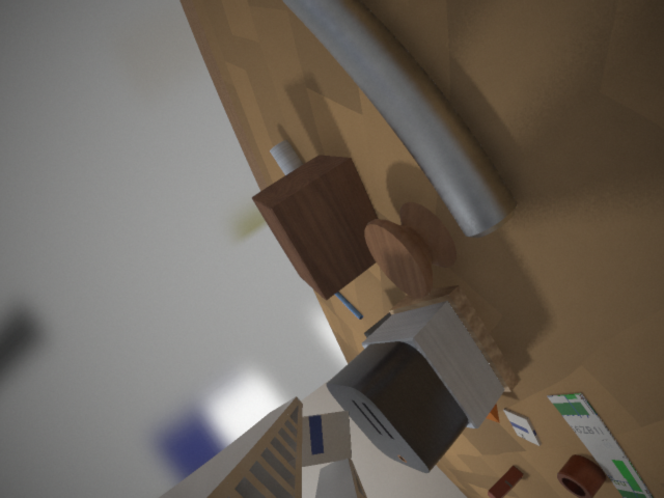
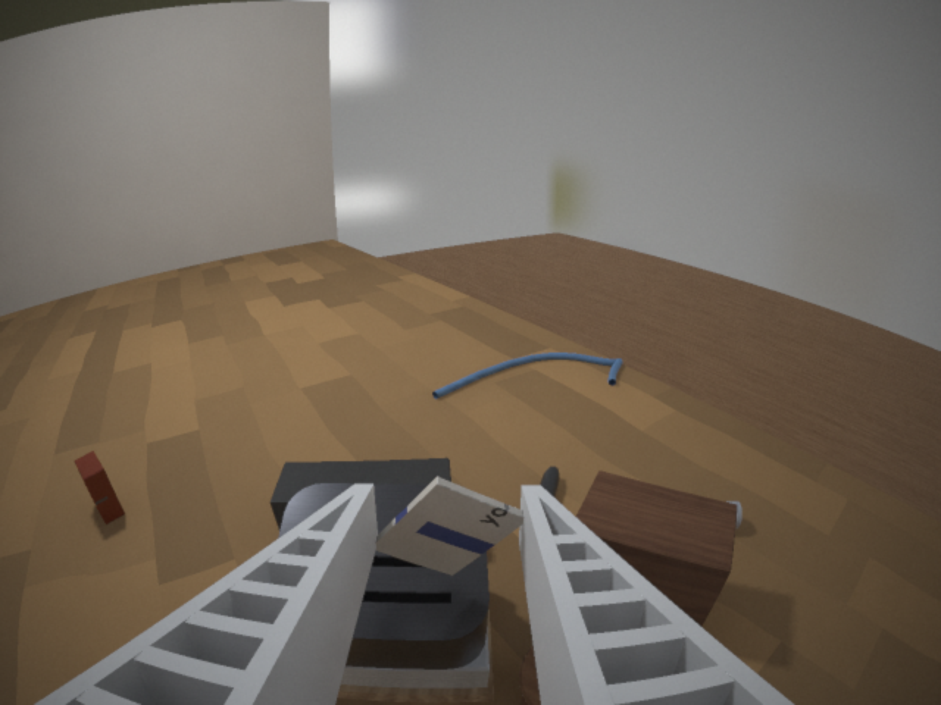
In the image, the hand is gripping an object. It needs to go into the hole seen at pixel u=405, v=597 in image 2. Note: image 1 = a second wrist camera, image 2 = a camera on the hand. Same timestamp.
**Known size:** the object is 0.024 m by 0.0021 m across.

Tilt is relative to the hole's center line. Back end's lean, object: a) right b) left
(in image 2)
a
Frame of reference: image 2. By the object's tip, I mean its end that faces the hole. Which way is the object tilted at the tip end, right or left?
Left
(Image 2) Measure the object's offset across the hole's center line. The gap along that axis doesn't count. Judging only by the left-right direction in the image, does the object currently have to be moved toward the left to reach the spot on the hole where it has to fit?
Yes
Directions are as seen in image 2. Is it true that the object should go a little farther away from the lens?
No
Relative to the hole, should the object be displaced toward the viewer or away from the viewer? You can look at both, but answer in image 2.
Toward the viewer
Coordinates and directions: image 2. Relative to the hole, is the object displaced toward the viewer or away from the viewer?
Away from the viewer
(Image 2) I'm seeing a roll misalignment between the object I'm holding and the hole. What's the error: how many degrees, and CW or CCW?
2° CW
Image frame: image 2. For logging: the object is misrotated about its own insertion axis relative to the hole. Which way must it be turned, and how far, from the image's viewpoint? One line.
counterclockwise 2 degrees
